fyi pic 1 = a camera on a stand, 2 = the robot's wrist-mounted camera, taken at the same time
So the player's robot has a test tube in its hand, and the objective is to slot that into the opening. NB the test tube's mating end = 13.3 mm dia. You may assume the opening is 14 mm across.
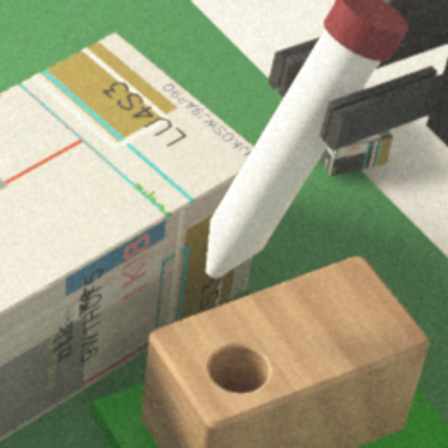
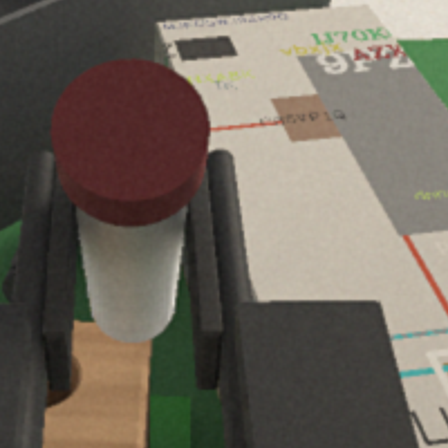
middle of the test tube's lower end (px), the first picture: (212, 273)
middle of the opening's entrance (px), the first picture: (239, 368)
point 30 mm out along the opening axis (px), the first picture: (253, 283)
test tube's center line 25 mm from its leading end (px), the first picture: (264, 188)
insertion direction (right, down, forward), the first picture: [0.04, 0.59, 0.80]
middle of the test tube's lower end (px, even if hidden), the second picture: (132, 322)
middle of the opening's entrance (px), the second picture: (40, 375)
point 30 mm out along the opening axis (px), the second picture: (27, 254)
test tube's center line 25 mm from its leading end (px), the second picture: (131, 275)
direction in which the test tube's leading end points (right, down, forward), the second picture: [0.01, 0.43, 0.90]
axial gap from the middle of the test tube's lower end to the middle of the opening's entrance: 15.9 mm
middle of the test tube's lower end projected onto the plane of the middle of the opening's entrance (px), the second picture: (133, 382)
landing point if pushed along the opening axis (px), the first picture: (206, 317)

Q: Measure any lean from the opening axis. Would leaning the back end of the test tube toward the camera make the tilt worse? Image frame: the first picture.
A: No

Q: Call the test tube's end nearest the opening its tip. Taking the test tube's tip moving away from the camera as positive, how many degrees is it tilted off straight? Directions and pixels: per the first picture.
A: -18°

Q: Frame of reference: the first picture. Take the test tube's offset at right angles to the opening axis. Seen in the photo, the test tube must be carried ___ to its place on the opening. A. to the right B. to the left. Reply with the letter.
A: A

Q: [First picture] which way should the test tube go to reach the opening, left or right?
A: right

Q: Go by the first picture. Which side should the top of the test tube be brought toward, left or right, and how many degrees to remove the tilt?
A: Left, 21°

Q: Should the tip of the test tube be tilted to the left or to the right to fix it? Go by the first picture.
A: The tip should be tilted to the right.

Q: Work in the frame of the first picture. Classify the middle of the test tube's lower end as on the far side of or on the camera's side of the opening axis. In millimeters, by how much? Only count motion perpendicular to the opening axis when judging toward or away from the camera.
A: 14.1 mm to the far side

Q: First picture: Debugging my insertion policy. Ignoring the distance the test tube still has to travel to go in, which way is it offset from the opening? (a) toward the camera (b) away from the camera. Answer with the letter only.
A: b
